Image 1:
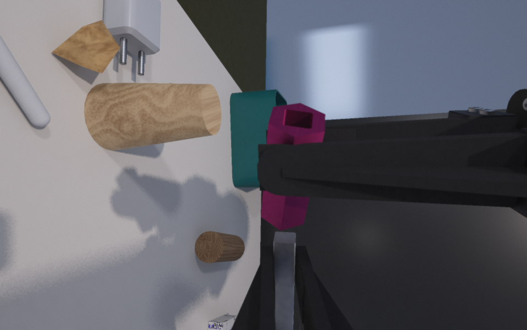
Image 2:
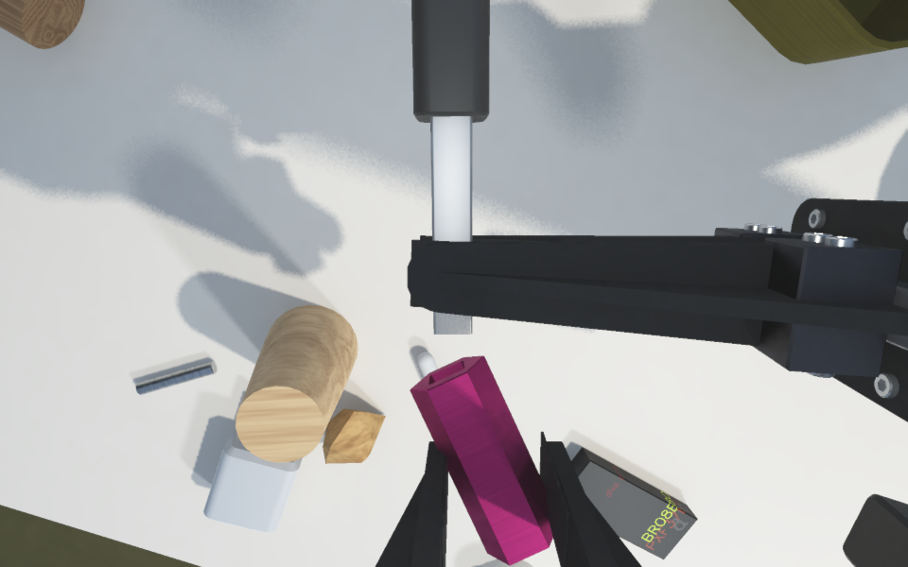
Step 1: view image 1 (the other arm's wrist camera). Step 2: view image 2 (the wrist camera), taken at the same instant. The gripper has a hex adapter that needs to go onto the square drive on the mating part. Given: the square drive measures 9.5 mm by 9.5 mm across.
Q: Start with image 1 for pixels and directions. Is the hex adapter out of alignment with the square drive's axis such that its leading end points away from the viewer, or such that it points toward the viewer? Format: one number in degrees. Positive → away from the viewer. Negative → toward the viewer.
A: 25
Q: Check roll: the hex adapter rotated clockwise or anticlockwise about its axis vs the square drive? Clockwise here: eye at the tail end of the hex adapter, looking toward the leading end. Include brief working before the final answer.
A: Across its leading end, its midline runs from (263, 208) to (304, 215)
Matched to the square drive, that would run from (262, 208) to (304, 214)
So it's rolled about 2° clockwise
=> clockwise
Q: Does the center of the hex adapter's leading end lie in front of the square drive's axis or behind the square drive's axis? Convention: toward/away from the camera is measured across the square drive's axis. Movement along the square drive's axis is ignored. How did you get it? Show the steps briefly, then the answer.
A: Image 1: leading end at (283, 211), square drive at (284, 237)
Image 2: leading end at (446, 372), square drive at (452, 329)
Let g be the gap along the axis, d the offset away from image 1's camera, and s the offset to the right in image 1
s ≈ -0.8 mm
In image 1 it looks 11.0 mm out along the axis: 0.87 g + 0.5 d = 11.0
In image 2 it looks -1.7 mm across the axis (right is positive): -1.0 d - 0.05 s = -1.7
Solving: g = 11.6 mm, d = 1.7 mm
=> behind
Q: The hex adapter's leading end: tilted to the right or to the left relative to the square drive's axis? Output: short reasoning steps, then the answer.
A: Leading end at (283, 211)
30 mm back along its center line: (291, 159)
If it were straight, that would be at (284, 144)
The difference has a component of 6.9 px to the right
At about 2.56 px/mm, that's 6.9 / 2.56 = 2.7 mm
Its tail end leans asin(2.7 / 30) = 5° that way, so its leading end points to the left
=> left
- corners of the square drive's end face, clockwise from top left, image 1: (275, 231), (295, 232), (295, 243), (273, 242)
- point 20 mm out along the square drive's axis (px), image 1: (285, 195)
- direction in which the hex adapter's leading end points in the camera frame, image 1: [-0.05, 0.75, 0.66]
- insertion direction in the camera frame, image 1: [0.01, 0.96, 0.29]
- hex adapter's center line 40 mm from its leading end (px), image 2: (511, 509)
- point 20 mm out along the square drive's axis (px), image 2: (453, 404)
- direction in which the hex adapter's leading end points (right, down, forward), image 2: [-0.42, -0.91, -0.06]
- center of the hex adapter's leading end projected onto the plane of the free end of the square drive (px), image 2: (446, 328)
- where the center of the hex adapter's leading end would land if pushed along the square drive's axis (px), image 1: (283, 235)
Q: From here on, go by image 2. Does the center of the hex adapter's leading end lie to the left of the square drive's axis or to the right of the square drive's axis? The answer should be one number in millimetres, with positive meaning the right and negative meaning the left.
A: -1.7
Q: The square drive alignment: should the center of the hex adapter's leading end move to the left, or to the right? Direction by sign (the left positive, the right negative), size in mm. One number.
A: -1.7
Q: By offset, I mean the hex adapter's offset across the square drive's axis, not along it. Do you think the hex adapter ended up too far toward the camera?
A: No
